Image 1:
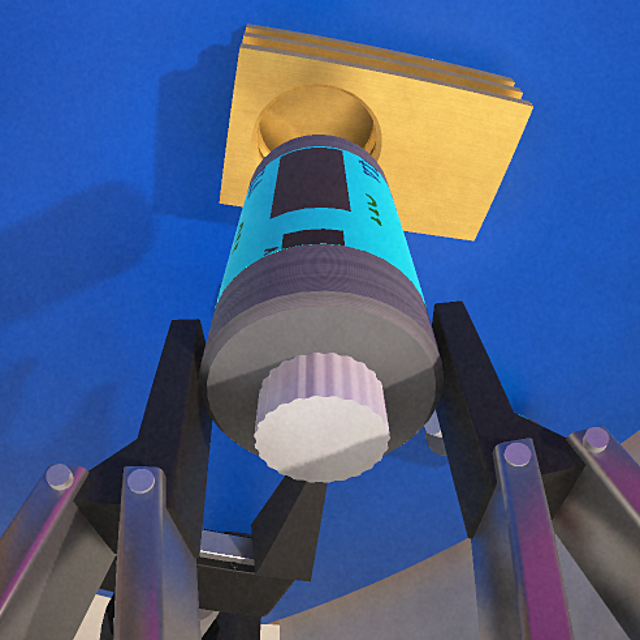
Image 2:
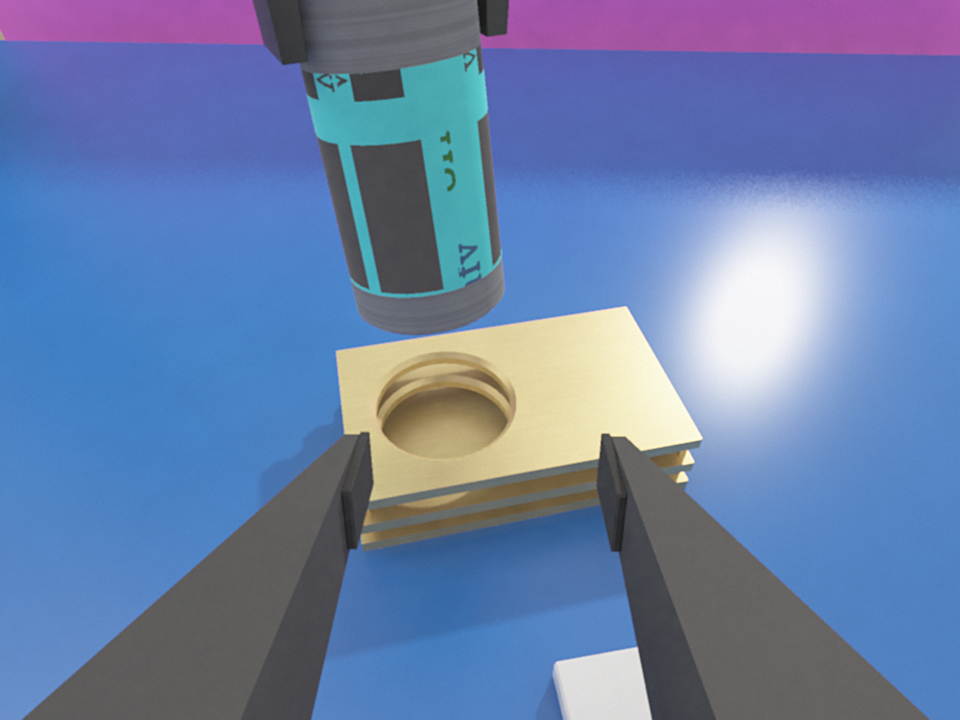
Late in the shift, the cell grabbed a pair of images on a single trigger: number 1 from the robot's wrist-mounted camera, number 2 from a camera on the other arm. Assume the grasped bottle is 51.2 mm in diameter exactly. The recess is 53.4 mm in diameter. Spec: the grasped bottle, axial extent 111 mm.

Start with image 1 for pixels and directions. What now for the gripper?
Swing the grasped bottle's tail end 12 degrees away from the camera, pivoting on its leading end. Shift the grasped bottle 4.7 mm away from the camera. Then slide it straight in.
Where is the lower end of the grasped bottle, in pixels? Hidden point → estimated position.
(318, 201)
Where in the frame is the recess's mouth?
(316, 144)
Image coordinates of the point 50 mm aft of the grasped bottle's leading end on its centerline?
(319, 274)
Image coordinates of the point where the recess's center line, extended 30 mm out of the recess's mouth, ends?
(318, 183)
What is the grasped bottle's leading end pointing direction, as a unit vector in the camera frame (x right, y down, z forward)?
[0.01, -0.41, 0.91]
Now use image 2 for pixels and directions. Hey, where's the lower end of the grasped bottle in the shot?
(431, 299)
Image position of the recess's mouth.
(443, 401)
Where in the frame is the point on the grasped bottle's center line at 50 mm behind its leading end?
(408, 156)
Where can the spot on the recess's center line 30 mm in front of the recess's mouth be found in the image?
(439, 345)
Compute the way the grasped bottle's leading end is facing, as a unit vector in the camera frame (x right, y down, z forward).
[0.10, 0.83, 0.55]
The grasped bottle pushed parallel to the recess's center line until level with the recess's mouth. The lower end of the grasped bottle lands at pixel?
(438, 393)
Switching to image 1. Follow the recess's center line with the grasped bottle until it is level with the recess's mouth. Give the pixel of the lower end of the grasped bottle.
(316, 135)
